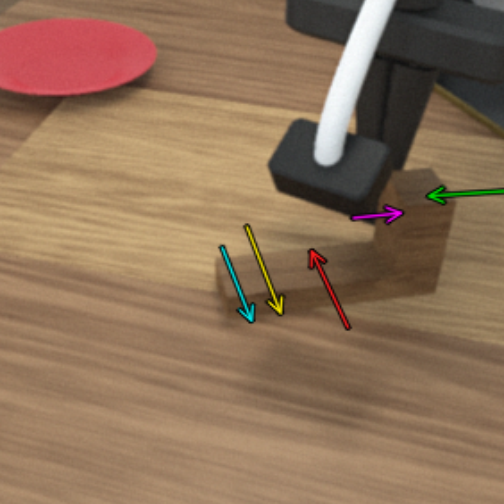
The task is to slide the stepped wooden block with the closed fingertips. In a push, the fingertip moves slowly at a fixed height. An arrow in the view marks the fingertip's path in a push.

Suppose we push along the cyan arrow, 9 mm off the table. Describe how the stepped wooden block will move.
It slides, and turns counterclockwise by about 35° (seen from above).
